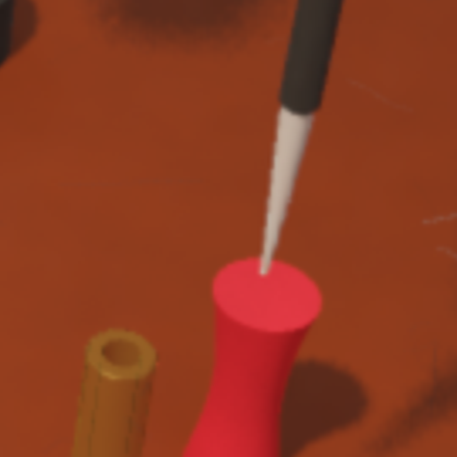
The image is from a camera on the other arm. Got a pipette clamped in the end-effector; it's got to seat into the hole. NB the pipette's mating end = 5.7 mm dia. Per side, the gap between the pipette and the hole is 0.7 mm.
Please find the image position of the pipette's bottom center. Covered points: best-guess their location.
[264, 272]
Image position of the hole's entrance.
[121, 353]
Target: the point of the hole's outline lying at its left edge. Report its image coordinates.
[102, 349]
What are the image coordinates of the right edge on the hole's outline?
[141, 356]
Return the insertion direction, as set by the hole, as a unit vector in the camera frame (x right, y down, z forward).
[-0.04, 0.79, 0.61]
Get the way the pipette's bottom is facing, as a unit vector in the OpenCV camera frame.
[-0.04, 0.79, 0.61]
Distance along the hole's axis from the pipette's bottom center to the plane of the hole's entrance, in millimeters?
13.2 mm
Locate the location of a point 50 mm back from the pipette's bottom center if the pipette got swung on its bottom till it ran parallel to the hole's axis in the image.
[312, 38]
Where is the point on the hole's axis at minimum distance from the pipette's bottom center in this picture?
[130, 297]
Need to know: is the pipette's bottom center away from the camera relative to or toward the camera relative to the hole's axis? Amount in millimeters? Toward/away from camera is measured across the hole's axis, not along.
Away, 13.0 mm
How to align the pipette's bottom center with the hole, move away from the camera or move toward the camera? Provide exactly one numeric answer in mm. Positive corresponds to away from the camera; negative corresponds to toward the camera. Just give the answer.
-13.0
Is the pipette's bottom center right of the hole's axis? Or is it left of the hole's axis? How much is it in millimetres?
Right, 21.9 mm
